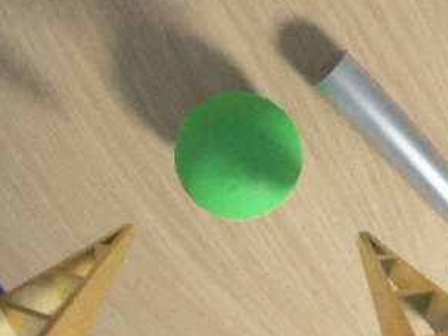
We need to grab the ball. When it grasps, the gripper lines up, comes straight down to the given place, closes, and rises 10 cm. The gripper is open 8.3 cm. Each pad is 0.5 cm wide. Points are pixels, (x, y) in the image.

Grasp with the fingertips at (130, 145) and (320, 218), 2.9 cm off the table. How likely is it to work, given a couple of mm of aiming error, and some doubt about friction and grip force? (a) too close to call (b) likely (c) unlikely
a
